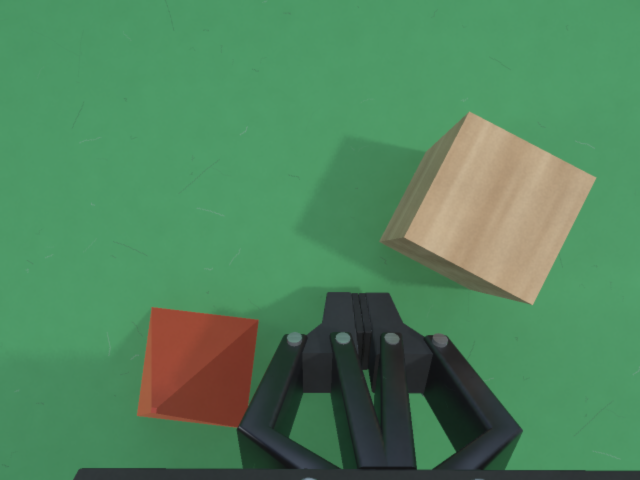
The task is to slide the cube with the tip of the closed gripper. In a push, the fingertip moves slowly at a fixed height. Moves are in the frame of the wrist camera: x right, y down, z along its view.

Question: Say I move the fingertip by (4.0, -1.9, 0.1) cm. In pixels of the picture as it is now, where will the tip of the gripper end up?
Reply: (458, 261)

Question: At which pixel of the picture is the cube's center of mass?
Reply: (469, 214)

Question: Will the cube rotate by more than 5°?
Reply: Yes.
